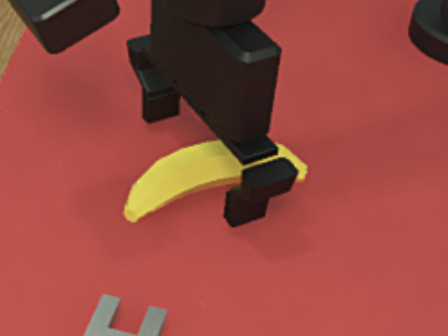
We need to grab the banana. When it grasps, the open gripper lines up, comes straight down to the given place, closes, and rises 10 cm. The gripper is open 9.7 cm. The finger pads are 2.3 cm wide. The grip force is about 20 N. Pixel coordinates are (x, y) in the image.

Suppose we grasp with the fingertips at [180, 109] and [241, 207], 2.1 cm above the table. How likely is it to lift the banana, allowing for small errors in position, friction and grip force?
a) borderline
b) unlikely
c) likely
a
